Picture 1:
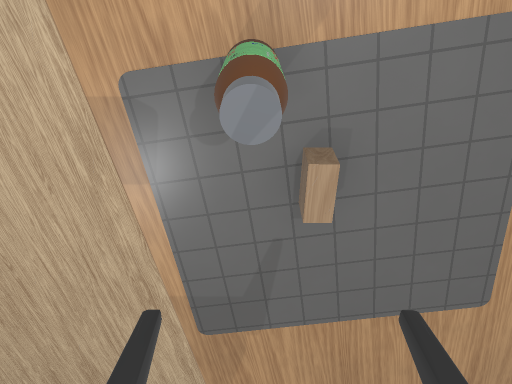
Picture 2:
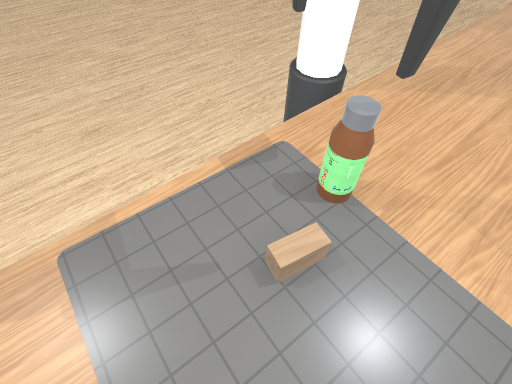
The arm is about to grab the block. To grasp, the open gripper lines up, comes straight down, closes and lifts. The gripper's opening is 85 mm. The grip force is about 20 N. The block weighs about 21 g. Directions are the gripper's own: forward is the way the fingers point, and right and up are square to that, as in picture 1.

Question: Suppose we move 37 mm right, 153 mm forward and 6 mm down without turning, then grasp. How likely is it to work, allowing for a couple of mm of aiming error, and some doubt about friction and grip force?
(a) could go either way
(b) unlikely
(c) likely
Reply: a

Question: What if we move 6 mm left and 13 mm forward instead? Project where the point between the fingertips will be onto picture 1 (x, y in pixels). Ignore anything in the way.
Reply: [264, 288]

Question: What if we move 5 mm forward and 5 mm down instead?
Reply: [279, 314]
